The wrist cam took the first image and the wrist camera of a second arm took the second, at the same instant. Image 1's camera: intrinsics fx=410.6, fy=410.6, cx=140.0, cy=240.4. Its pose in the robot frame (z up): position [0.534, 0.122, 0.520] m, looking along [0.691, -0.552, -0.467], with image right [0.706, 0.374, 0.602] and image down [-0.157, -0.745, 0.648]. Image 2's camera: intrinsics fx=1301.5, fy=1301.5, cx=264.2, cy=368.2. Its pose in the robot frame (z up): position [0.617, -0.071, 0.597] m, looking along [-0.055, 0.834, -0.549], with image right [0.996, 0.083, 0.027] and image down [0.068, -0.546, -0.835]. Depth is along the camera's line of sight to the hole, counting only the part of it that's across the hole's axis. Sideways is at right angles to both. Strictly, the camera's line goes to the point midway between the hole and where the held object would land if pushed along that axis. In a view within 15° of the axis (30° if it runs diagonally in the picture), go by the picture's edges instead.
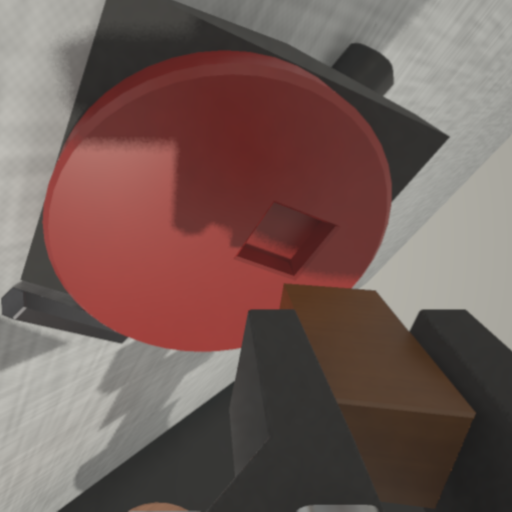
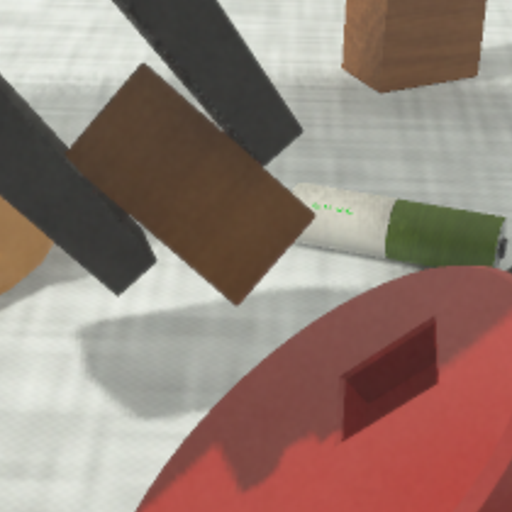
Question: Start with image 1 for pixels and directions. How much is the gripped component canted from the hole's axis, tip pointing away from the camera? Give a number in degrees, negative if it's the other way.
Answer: 15

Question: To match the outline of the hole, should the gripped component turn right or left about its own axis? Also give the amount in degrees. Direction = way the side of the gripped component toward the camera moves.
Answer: 22° right

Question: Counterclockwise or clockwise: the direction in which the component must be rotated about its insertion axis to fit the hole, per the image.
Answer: clockwise
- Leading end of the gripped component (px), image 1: (320, 322)
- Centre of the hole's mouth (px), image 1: (285, 243)
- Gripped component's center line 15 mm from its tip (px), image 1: (347, 378)
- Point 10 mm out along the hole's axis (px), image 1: (297, 271)
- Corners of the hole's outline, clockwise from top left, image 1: (274, 204), (336, 227), (294, 278), (237, 257)
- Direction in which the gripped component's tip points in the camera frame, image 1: [0.13, -0.37, 0.92]
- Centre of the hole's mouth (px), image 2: (385, 379)
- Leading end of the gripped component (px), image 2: (274, 257)
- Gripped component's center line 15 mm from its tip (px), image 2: (189, 182)
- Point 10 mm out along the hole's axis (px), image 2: (341, 331)
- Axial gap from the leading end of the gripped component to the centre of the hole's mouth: 24.6 mm
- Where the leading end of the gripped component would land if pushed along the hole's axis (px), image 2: (386, 379)
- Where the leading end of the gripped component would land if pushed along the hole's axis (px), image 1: (285, 244)
